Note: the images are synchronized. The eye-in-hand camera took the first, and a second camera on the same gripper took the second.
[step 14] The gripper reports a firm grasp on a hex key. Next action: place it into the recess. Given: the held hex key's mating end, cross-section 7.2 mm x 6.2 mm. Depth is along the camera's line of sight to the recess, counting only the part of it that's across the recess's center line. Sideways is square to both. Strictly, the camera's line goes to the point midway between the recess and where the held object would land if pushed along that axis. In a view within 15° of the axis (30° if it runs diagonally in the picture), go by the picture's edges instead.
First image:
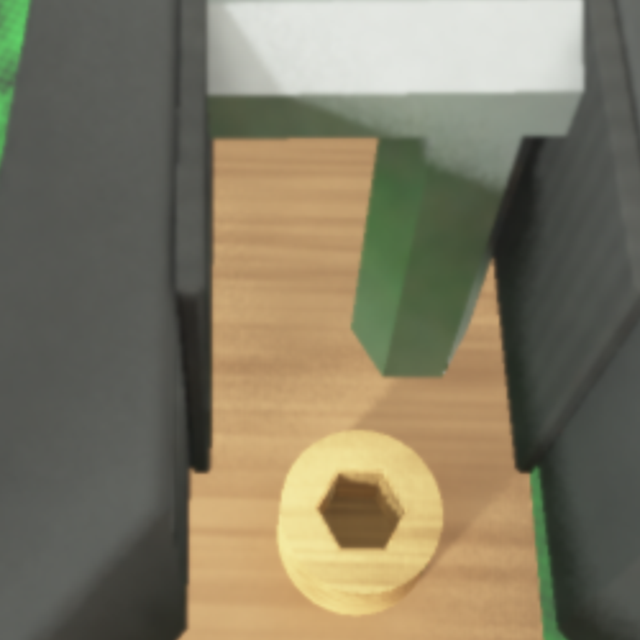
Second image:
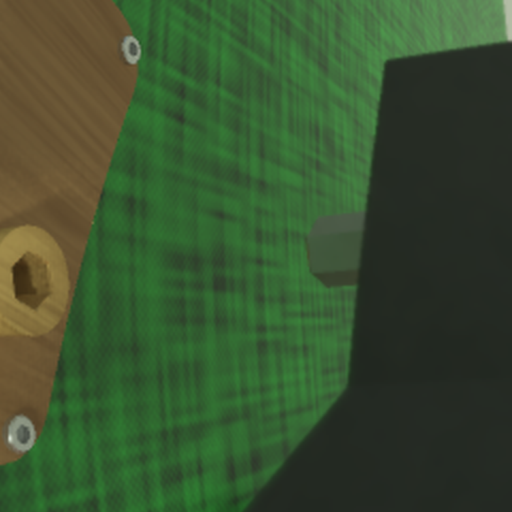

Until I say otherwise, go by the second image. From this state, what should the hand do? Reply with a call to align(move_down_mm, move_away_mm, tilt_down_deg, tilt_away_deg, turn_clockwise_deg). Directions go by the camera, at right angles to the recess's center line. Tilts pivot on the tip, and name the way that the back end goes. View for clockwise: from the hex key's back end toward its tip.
align(0.4, 0.4, 0, 1, 2)
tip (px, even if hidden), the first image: (408, 330)
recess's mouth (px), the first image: (361, 509)
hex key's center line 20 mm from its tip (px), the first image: (445, 180)
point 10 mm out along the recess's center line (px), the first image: (371, 477)
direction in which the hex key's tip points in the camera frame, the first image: [0.02, 0.51, 0.86]
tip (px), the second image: (318, 252)
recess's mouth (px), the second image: (32, 280)
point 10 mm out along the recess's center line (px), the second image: (87, 276)
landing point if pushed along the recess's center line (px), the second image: (30, 277)
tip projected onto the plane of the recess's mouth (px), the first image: (355, 507)
